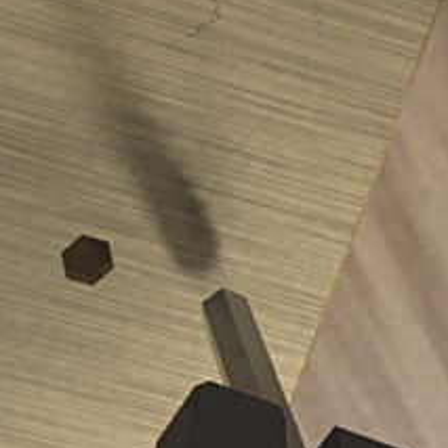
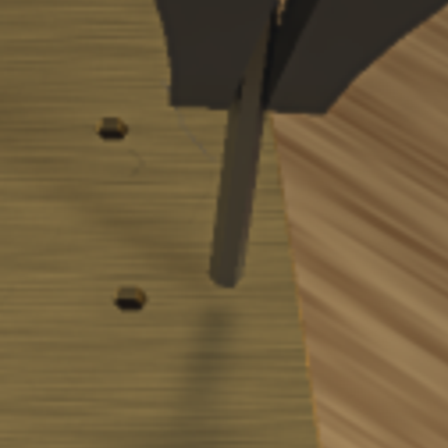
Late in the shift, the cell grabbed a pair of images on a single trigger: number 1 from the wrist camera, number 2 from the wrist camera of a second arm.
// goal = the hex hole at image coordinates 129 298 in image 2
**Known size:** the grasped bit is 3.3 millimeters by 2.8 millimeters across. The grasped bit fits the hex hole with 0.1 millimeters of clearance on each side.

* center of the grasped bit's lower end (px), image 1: (224, 310)
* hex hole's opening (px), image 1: (87, 260)
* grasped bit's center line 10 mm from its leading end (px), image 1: (246, 371)
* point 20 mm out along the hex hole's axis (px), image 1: (125, 383)
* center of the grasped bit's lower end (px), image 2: (225, 277)
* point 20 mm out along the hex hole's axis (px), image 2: (149, 152)
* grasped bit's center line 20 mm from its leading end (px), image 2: (244, 130)
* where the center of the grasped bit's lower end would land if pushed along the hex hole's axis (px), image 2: (222, 296)
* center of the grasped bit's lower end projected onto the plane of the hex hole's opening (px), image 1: (217, 294)
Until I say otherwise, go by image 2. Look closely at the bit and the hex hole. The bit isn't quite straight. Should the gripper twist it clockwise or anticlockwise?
anticlockwise
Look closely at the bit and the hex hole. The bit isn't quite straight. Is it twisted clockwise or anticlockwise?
clockwise
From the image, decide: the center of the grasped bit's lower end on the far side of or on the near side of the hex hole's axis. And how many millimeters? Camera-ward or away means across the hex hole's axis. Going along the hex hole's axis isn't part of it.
far side, 1.9 mm
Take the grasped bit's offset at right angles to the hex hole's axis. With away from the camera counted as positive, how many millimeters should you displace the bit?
-1.9 mm
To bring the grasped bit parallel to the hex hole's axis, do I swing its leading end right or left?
left
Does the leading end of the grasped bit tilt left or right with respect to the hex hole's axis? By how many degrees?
right, 2 deg
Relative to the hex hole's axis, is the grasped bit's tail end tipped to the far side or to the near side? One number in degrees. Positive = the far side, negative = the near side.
-1
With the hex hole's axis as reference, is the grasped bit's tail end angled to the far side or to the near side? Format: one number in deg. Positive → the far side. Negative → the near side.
-1
